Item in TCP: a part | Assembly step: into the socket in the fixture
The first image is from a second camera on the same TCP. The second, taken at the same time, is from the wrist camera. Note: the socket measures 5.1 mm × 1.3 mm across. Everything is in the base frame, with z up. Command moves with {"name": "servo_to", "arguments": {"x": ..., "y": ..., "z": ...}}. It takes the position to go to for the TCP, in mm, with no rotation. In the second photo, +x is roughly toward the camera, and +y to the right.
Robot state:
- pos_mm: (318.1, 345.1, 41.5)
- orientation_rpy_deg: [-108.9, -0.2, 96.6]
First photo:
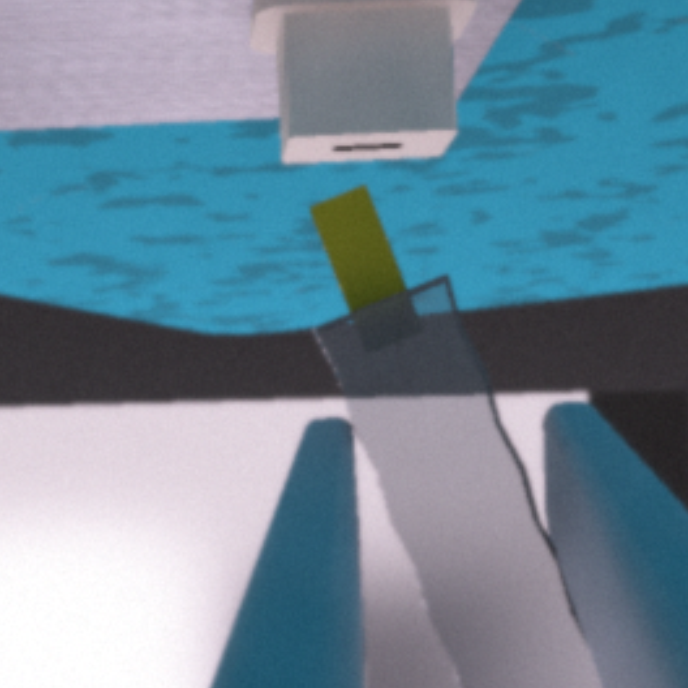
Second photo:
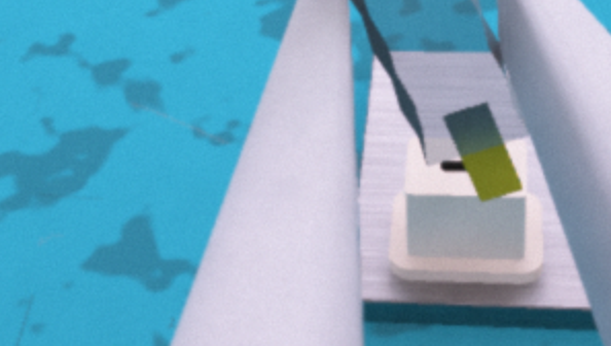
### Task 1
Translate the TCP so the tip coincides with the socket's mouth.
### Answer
{"name": "servo_to", "arguments": {"x": 307.6, "y": 341.3, "z": 35.7}}
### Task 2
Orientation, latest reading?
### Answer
[-108.9, -0.2, 96.6]
